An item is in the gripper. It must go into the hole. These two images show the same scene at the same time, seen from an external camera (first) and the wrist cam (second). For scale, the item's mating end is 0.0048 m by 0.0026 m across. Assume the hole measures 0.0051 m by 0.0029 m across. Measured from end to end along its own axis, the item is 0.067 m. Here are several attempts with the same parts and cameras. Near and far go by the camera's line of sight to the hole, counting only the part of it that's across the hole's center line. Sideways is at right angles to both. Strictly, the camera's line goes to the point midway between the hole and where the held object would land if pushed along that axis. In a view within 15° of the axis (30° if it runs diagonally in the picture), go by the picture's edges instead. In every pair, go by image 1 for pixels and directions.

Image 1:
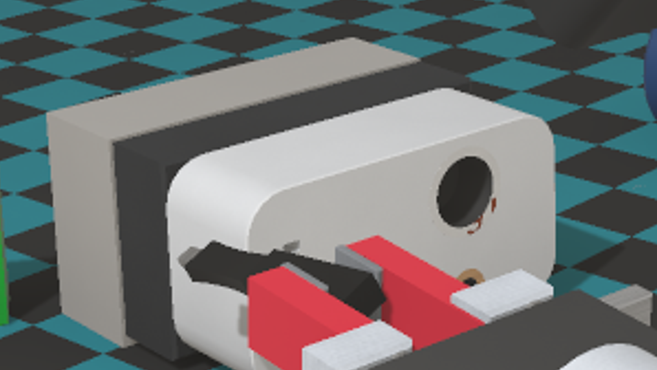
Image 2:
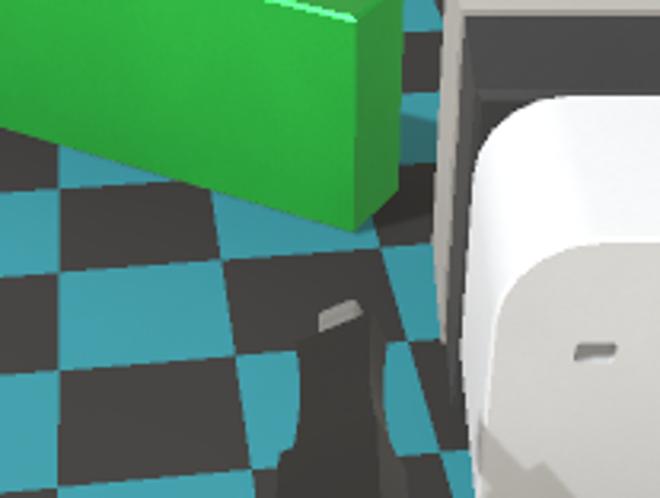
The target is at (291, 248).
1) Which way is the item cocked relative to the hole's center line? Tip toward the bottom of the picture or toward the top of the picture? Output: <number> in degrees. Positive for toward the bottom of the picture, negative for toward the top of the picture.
+6.3
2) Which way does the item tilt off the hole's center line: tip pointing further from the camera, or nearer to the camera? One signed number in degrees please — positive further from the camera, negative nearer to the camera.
+4.3
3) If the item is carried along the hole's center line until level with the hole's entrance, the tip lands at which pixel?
(179, 253)
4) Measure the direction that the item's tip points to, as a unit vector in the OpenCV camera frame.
[-0.68, -0.04, 0.73]
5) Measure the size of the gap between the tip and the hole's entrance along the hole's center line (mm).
2.9 mm

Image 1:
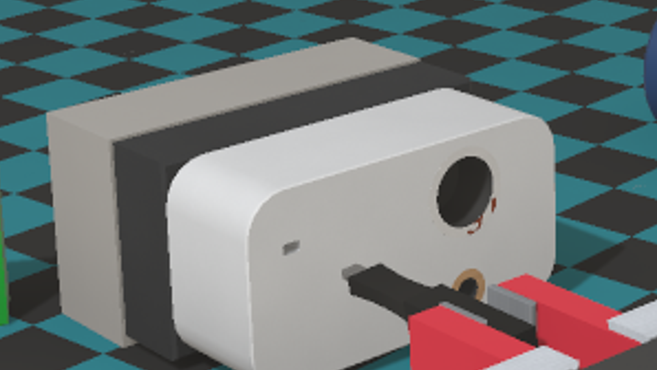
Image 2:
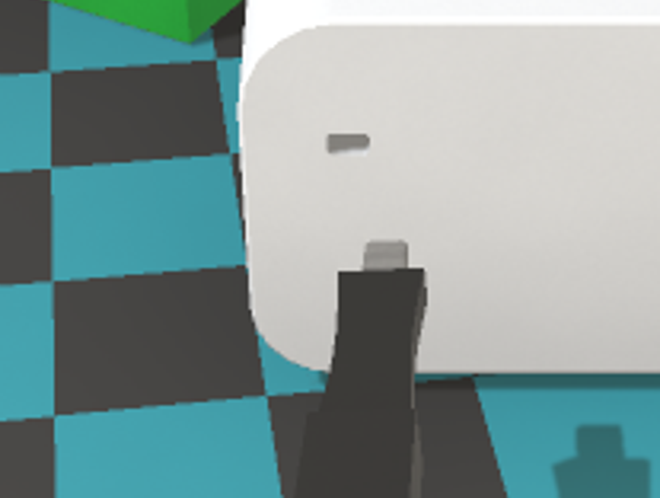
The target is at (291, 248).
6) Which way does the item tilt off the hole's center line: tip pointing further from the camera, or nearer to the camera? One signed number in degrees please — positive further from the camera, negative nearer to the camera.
+5.6
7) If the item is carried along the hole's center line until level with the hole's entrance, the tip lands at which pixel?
(306, 251)
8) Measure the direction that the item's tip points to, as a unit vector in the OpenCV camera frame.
[-0.62, -0.14, 0.77]
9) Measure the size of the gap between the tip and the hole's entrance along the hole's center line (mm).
17.4 mm
